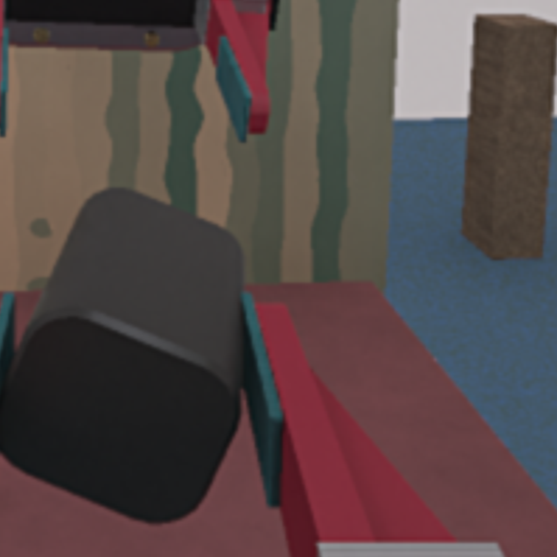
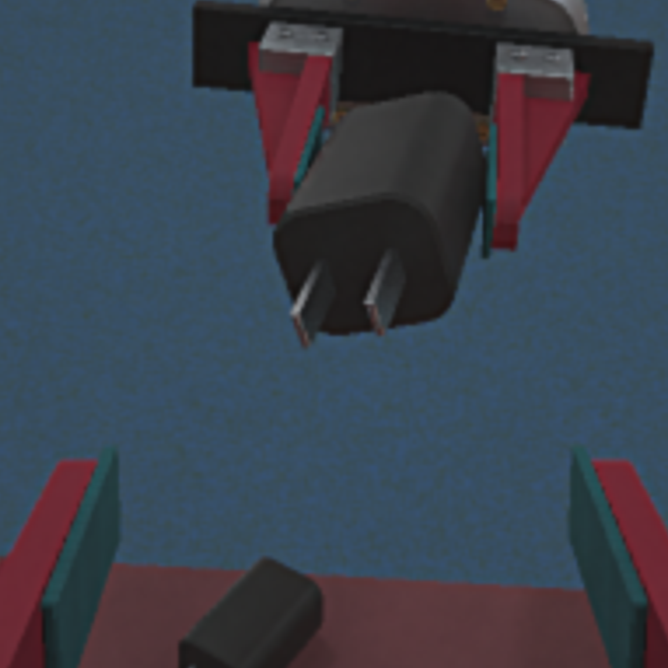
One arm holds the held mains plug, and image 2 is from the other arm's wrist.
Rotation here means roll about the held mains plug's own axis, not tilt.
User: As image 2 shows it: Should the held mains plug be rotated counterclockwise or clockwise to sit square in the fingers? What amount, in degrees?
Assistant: 21° clockwise
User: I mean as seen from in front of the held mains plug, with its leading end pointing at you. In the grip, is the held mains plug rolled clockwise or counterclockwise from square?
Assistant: Counterclockwise
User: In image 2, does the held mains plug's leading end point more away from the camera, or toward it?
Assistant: Toward
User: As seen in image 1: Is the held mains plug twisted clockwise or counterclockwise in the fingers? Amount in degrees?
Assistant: 21° clockwise
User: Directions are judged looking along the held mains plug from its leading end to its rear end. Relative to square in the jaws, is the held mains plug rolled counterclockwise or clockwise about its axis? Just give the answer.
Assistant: Counterclockwise
